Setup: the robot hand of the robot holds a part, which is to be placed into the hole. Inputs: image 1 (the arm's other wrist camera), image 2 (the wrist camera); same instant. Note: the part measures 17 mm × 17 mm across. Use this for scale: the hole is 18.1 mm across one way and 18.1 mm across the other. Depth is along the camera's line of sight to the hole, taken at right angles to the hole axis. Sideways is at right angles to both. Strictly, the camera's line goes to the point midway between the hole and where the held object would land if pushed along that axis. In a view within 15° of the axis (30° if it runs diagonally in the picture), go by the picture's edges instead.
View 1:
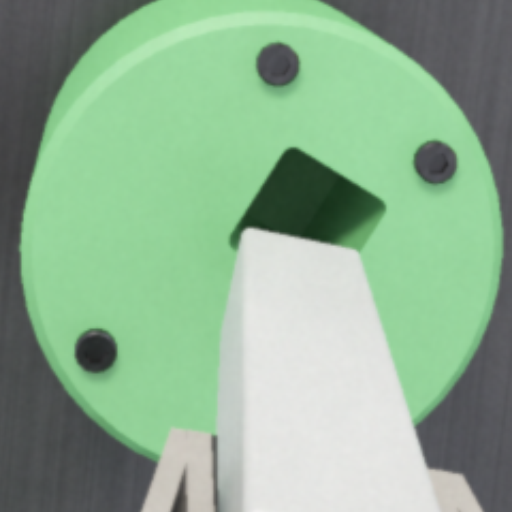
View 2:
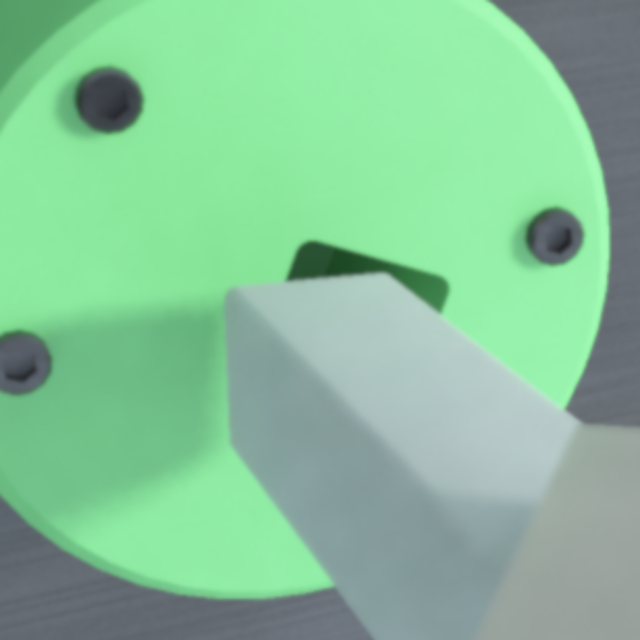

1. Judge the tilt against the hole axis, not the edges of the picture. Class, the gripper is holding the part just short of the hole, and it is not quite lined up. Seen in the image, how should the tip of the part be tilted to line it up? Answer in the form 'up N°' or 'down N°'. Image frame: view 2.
up 5°
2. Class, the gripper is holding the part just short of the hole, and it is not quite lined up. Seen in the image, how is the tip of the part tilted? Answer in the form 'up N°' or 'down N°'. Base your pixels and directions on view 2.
down 5°
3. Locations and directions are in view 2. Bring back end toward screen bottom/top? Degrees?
Toward screen bottom, 5°
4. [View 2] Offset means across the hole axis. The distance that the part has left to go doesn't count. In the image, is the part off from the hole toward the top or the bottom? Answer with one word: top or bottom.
top
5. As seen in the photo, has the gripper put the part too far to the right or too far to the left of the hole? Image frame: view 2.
It has put it too far to the left.
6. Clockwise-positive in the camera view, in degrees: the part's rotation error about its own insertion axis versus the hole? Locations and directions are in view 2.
-21°
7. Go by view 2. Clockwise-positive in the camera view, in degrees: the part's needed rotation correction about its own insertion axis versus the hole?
21°
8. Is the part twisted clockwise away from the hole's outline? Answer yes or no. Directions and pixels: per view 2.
No
